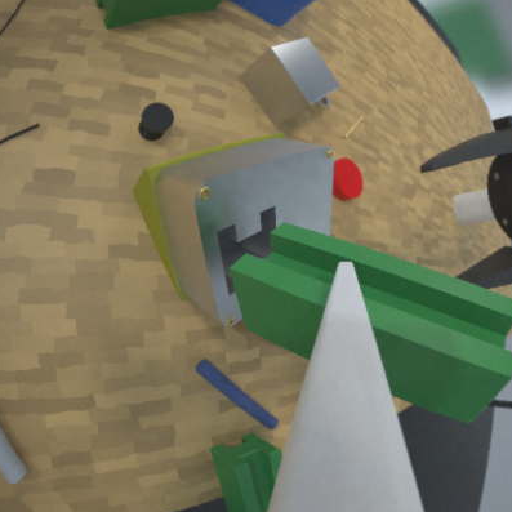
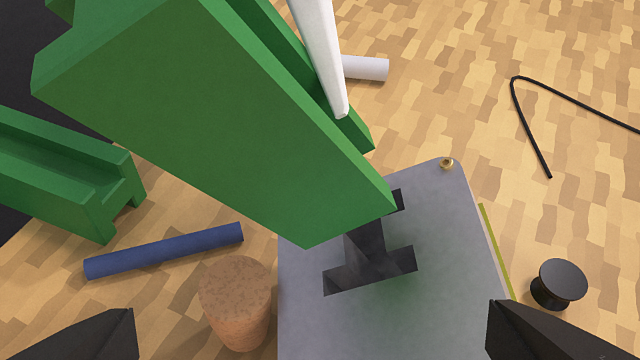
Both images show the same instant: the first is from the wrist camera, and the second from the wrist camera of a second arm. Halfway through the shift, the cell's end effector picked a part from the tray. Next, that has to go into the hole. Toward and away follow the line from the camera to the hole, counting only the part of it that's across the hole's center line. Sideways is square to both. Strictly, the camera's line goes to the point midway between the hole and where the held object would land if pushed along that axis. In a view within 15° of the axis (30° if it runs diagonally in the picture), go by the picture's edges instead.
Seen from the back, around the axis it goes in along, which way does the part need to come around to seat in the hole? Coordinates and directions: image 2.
Clockwise

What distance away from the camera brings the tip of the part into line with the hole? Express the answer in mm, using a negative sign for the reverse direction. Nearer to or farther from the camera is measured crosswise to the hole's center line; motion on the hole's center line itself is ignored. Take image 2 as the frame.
-11

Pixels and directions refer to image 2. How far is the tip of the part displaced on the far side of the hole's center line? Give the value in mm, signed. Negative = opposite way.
11

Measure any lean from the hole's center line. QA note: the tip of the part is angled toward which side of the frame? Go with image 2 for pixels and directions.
Right

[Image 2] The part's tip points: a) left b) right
b

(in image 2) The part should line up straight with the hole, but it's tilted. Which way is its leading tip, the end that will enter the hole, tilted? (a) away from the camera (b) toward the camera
a

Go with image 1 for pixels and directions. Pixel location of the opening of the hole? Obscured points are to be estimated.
(251, 250)

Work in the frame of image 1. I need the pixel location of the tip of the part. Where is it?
(261, 275)

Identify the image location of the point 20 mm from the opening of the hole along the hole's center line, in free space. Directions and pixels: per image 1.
(276, 263)

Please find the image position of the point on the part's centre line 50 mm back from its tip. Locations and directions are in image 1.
(358, 313)

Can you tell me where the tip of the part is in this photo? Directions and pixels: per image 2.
(339, 188)

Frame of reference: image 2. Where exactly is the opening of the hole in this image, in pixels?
(363, 240)

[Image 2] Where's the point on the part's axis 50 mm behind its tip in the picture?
(269, 126)

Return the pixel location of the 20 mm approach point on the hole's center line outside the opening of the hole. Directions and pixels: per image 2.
(343, 216)

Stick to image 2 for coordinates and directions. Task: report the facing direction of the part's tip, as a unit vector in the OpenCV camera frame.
[0.46, 0.40, 0.79]

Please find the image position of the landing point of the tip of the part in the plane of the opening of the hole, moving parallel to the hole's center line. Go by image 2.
(360, 215)

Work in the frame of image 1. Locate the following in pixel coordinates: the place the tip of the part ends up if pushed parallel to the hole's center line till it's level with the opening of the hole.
(233, 259)

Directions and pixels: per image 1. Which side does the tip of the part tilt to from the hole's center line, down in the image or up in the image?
down
